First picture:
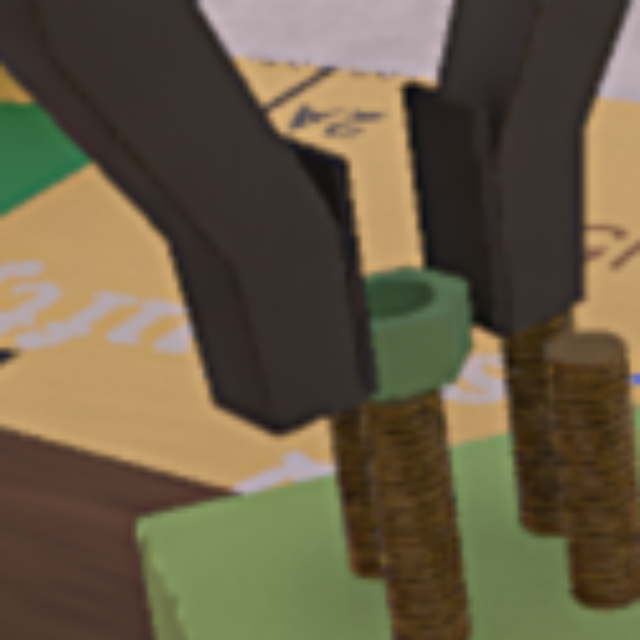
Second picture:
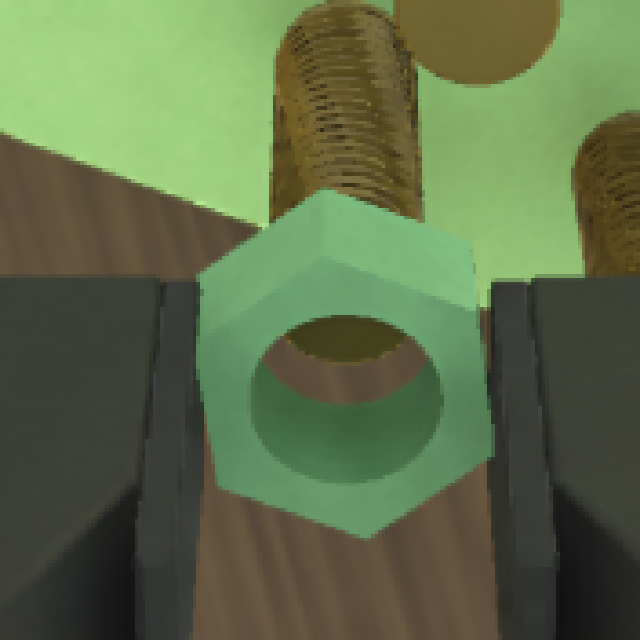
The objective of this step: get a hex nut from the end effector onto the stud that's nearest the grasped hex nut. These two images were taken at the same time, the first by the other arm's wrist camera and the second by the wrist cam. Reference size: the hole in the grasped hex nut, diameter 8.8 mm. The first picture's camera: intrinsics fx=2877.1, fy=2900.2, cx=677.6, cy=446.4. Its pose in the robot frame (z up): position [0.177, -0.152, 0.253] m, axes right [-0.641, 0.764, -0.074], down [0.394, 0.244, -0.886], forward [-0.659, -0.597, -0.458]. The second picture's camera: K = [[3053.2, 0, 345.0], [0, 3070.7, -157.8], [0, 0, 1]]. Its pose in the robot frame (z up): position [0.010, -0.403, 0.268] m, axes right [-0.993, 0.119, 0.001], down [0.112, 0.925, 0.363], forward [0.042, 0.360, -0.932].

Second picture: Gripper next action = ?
It's lined up and straight, so guide it straight on.
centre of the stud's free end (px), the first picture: (399, 389)
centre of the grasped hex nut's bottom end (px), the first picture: (397, 367)
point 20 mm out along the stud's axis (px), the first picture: (372, 184)
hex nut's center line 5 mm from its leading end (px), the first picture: (390, 316)
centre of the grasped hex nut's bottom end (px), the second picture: (345, 323)
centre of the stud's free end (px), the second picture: (346, 296)
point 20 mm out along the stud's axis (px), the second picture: (347, 537)
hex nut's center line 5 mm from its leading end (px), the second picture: (345, 379)
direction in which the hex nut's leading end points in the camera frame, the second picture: [0.00, -0.36, 0.93]
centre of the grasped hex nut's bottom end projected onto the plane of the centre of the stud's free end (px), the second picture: (345, 298)
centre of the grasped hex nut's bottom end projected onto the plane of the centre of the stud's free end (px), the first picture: (400, 390)
